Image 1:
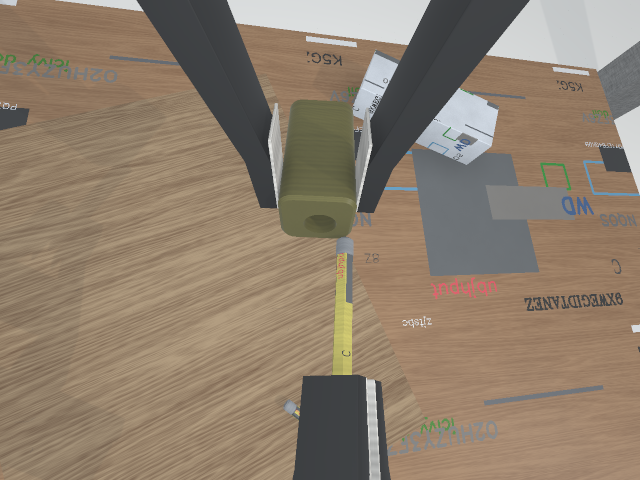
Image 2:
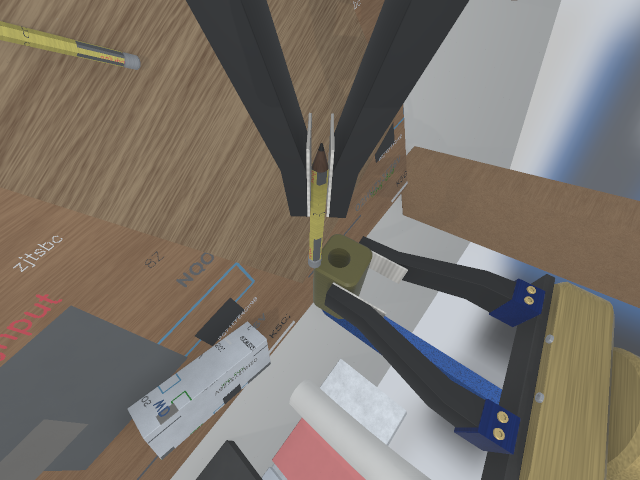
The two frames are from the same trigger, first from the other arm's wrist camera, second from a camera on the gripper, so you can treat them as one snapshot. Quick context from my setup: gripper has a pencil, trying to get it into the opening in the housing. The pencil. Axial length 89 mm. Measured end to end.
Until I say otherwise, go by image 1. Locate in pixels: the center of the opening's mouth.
(319, 224)
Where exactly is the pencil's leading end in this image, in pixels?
(345, 239)
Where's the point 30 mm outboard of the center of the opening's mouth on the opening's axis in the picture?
(317, 288)
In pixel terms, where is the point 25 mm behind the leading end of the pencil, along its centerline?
(343, 290)
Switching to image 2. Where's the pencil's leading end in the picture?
(314, 263)
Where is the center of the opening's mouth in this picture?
(339, 257)
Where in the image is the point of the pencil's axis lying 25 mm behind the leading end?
(315, 240)
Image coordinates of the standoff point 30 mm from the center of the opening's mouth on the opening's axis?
(343, 230)
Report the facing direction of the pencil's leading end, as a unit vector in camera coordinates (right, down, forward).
[-0.05, 0.57, 0.82]
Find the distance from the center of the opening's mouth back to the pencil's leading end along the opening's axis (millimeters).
1.0
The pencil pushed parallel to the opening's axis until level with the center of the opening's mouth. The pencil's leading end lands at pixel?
(314, 264)
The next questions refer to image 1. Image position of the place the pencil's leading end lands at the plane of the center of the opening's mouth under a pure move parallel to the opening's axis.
(345, 238)
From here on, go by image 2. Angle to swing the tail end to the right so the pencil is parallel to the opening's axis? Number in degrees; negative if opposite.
-1
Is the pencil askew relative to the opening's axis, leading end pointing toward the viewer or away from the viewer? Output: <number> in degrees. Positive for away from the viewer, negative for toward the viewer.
-2
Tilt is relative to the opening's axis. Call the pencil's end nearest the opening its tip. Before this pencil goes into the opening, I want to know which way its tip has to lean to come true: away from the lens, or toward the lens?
Away from the lens
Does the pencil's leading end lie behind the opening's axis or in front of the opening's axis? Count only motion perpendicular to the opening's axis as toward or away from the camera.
in front
